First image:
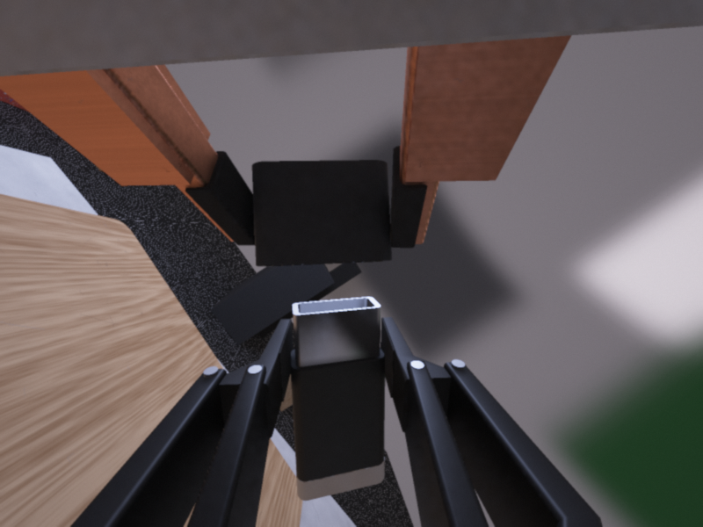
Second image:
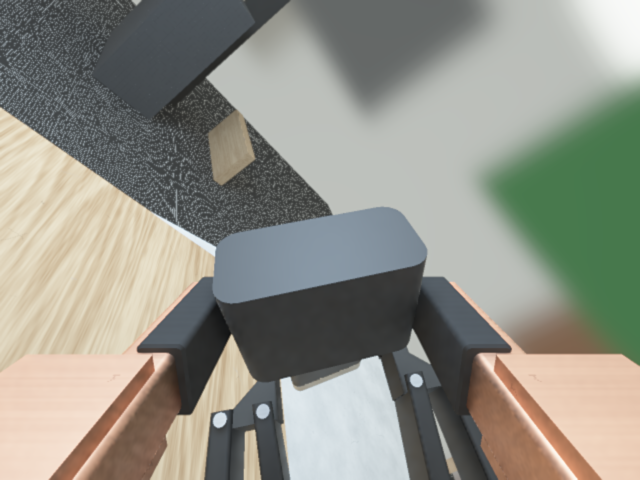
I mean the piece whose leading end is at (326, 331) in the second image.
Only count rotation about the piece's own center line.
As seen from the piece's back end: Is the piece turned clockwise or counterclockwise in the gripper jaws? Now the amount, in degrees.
counterclockwise, 12°

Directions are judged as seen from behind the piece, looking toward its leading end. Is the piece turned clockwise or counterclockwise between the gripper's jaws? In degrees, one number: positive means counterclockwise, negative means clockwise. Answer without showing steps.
+12

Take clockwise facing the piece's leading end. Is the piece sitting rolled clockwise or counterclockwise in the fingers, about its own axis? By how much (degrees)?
clockwise, 12°
